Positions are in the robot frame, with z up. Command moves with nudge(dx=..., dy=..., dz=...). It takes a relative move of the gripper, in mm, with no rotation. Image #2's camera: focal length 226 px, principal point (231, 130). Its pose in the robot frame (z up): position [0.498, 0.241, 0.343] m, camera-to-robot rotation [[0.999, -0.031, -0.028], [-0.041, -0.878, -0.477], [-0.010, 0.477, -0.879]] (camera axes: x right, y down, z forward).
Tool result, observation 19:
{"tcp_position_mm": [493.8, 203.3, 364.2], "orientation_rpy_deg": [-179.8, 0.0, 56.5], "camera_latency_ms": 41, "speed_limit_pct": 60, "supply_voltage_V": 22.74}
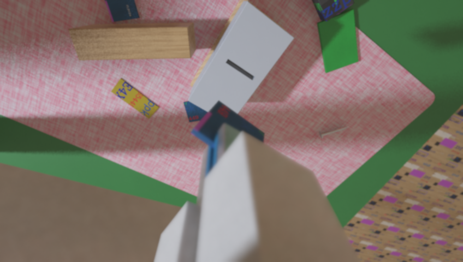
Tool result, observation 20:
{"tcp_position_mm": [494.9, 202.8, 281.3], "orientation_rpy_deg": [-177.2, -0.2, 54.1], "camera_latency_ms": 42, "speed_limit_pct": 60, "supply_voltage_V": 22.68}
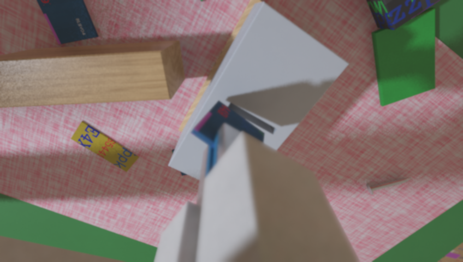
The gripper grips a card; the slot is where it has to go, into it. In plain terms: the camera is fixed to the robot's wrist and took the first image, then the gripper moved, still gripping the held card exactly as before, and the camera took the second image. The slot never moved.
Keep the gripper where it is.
nudge(dx=0.0, dy=0.0, dz=0.0)

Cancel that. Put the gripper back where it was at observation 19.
nudge(dx=-1.1, dy=0.5, dz=82.9)

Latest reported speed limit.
60%
